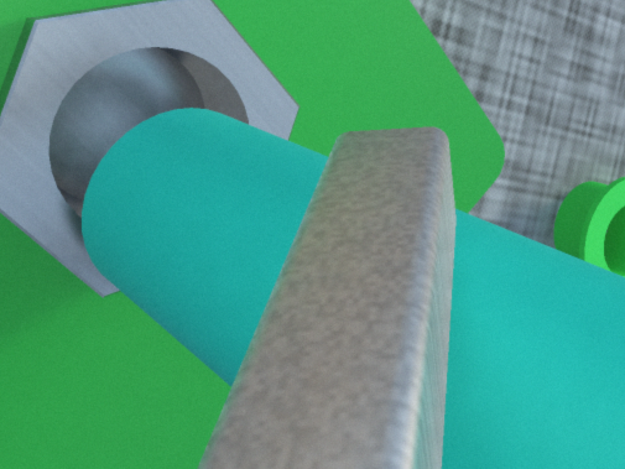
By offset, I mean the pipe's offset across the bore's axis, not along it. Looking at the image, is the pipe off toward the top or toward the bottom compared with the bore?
It's off toward the bottom of the image.
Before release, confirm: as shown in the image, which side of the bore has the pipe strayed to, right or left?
Right
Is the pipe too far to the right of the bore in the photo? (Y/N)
Y
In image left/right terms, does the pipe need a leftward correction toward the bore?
Yes
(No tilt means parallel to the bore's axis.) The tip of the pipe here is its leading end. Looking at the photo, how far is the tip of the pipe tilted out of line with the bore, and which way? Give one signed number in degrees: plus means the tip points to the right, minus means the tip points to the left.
-11°
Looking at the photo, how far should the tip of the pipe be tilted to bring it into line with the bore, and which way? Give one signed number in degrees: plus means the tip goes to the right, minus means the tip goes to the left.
11°
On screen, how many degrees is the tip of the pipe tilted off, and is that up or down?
6°, up
